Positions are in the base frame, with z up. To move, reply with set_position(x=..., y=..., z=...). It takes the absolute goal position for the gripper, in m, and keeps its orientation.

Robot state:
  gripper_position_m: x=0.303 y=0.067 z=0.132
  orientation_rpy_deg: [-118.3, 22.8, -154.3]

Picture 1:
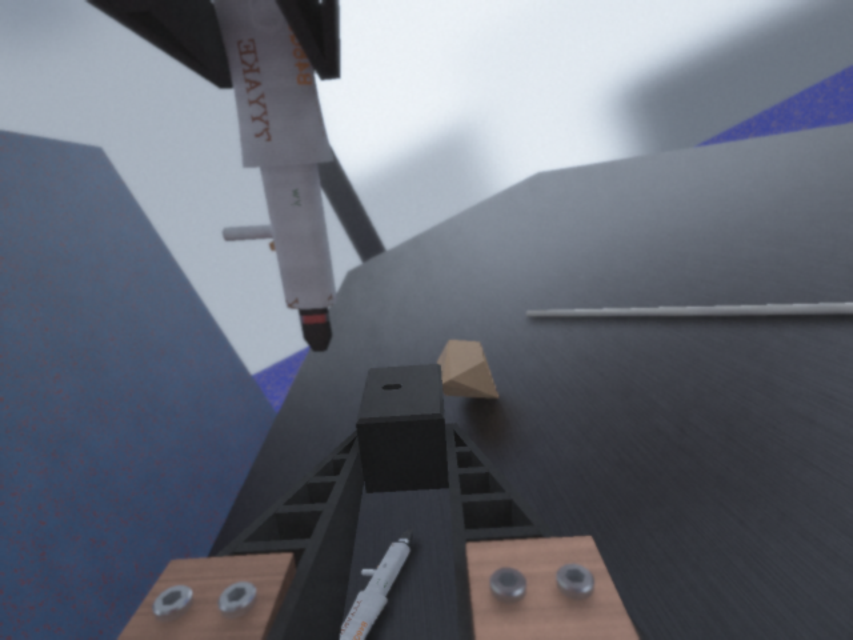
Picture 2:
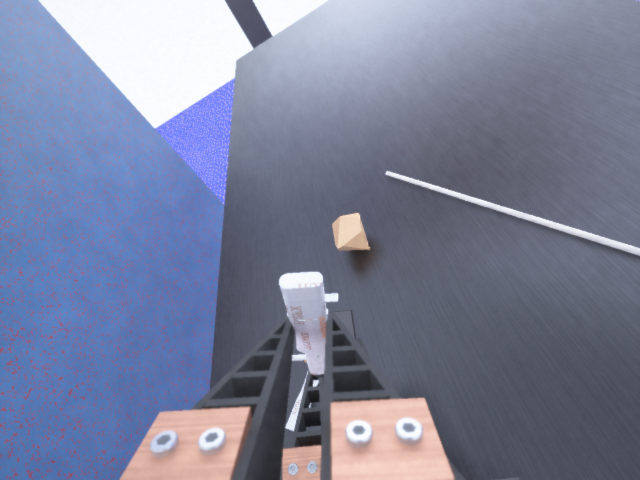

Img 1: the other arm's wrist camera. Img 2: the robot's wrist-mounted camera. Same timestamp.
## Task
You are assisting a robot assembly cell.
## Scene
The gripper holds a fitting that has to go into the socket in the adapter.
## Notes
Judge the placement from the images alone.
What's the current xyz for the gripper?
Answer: x=0.303 y=0.067 z=0.132
